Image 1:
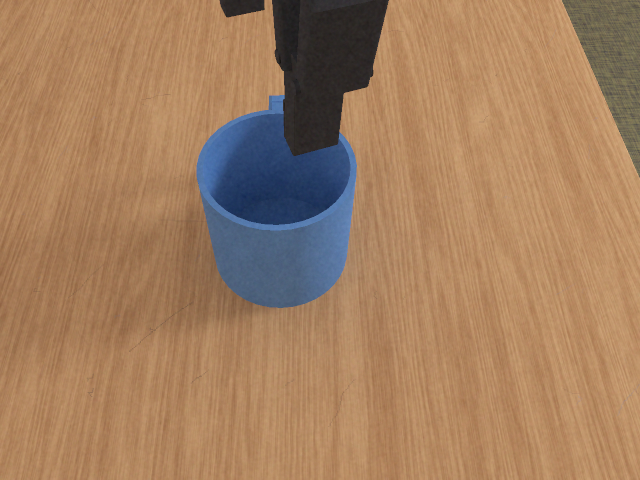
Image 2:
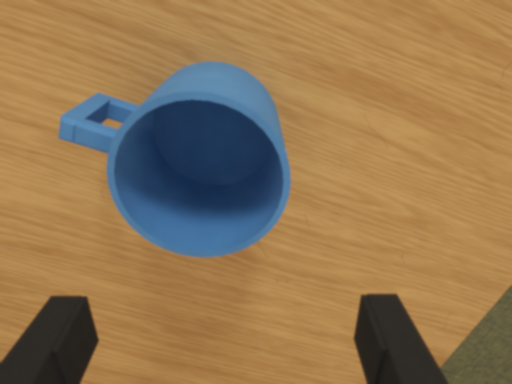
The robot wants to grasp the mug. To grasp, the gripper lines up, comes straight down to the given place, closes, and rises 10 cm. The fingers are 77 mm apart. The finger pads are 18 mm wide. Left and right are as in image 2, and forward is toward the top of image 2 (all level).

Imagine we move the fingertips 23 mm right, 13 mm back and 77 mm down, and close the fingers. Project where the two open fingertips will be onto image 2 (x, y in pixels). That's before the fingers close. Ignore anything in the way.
(203, 218) and (360, 218)

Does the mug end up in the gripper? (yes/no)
no

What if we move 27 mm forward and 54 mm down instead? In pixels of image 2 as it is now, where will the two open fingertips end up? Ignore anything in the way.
(131, 161) and (330, 161)

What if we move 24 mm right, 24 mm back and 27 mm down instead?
(195, 311) and (395, 309)
